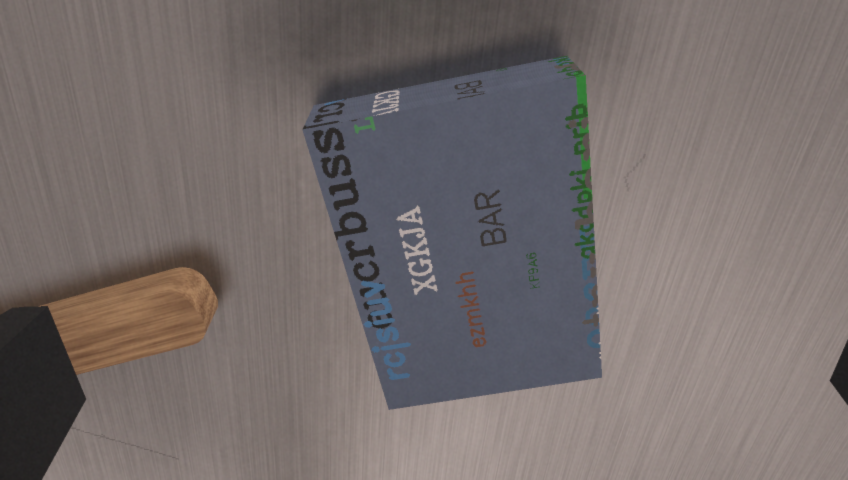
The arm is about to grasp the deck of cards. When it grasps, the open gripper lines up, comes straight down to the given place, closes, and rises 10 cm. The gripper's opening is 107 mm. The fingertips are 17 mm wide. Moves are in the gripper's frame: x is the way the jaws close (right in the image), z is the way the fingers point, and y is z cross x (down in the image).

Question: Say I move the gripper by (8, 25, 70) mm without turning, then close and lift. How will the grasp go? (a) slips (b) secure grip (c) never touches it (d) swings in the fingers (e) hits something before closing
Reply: b

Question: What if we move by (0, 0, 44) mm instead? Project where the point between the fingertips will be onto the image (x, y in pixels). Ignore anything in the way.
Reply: (444, 200)
